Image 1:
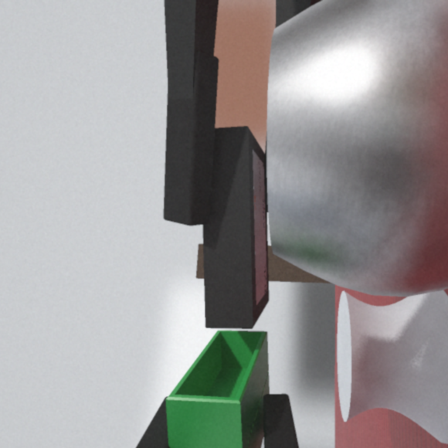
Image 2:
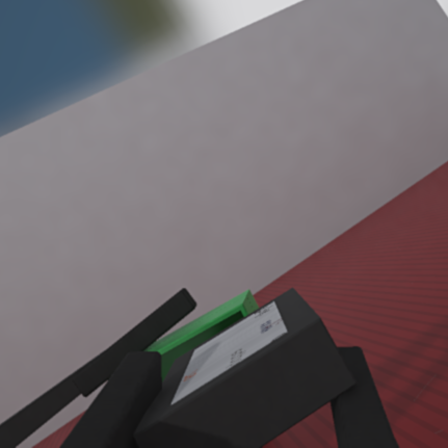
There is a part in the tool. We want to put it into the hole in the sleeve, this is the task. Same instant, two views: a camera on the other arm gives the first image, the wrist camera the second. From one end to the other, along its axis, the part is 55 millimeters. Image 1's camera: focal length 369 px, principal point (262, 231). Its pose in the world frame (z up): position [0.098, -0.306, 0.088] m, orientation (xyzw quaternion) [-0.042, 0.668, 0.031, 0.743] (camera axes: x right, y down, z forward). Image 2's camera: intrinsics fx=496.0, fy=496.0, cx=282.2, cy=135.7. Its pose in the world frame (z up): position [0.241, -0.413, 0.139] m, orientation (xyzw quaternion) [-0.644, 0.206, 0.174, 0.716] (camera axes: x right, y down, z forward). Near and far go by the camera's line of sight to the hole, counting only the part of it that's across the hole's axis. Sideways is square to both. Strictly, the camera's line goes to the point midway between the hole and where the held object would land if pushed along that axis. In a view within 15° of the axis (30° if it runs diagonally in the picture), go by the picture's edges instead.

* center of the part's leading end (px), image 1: (242, 313)
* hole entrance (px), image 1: (226, 357)
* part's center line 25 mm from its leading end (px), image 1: (240, 235)
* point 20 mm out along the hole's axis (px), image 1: (222, 286)
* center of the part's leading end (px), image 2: (246, 343)
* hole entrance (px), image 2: (193, 364)
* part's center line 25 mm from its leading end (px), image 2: (247, 366)
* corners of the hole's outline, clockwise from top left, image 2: (123, 375), (240, 310), (262, 353), (144, 421)
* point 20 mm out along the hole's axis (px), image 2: (179, 388)
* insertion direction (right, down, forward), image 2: [0.01, 0.15, 0.99]
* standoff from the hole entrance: 0.68 cm
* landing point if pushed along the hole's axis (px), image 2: (248, 337)
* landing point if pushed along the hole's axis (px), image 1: (242, 333)

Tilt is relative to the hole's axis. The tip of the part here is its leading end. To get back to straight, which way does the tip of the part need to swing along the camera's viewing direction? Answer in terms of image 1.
Away from the camera

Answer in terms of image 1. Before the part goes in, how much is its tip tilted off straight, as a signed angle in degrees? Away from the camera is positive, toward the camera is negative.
-5.3°

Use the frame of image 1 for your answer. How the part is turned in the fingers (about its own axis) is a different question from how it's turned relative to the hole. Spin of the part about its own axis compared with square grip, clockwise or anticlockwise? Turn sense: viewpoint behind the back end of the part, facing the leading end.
anticlockwise

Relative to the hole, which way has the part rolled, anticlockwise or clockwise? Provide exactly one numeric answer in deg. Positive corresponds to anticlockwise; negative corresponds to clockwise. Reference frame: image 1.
+1.4

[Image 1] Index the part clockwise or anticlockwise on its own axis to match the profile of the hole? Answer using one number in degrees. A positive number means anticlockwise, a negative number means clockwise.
-1.4

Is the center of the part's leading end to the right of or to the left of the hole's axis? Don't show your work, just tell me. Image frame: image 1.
right

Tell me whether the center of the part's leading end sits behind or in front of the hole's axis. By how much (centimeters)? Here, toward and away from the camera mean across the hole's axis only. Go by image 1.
1.71 cm behind

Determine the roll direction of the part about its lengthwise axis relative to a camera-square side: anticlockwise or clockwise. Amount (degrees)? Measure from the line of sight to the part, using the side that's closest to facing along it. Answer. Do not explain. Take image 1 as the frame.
11.1 degrees clockwise

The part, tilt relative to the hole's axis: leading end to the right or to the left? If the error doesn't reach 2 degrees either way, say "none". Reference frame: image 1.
none

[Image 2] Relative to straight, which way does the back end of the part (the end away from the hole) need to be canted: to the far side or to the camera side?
Far side

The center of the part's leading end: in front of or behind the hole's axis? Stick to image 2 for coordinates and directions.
in front

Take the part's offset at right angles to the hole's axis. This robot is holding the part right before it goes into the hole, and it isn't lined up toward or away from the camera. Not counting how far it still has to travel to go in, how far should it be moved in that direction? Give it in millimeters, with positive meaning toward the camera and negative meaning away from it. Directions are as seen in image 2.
-13.9 mm
